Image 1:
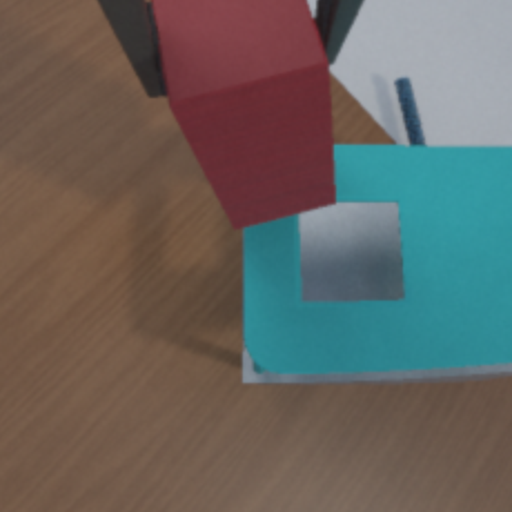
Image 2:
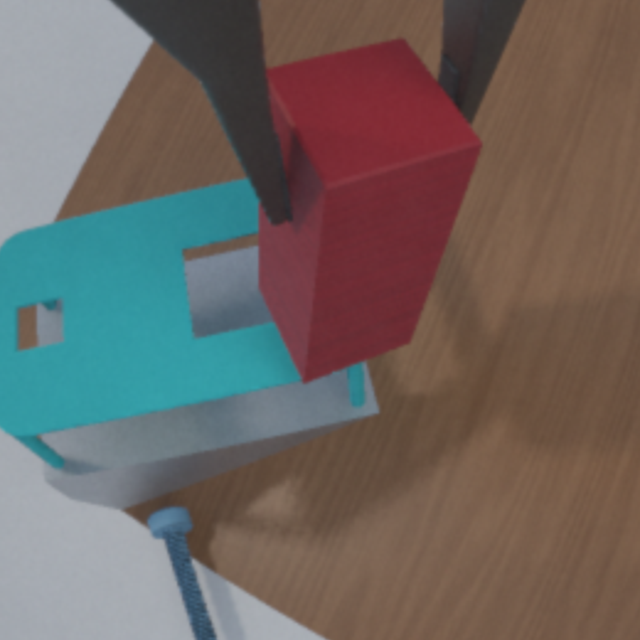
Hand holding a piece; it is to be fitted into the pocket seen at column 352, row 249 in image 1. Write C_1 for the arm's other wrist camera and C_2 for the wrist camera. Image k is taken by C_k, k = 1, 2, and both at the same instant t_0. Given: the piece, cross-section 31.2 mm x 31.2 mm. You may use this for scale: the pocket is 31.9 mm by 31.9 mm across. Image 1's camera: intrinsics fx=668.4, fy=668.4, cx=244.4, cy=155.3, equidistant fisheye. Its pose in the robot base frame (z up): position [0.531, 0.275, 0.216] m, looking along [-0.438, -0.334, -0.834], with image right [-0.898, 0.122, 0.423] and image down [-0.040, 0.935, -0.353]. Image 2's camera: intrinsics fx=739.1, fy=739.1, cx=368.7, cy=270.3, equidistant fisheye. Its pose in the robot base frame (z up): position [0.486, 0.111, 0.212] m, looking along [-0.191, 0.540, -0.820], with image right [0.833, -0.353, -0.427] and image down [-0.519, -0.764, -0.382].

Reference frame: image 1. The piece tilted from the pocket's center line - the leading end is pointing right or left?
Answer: right

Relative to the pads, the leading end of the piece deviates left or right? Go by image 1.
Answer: right

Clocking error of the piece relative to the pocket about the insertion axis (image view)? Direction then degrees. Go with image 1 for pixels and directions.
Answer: CCW 12 deg

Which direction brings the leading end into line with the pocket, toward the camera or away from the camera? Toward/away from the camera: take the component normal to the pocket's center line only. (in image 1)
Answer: toward

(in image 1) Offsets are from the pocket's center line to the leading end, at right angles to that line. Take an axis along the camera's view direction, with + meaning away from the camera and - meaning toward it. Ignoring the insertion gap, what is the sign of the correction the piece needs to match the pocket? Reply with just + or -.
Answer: -
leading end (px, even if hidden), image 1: (273, 171)
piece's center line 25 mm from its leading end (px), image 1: (264, 136)
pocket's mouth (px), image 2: (238, 279)
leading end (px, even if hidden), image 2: (333, 316)
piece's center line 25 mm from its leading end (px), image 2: (341, 266)
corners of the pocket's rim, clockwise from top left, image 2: (181, 247), (281, 225), (301, 314), (192, 338)
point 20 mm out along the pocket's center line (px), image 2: (226, 242)
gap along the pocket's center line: 8.0 mm
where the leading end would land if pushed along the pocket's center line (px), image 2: (334, 329)
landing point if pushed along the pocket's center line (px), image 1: (272, 180)
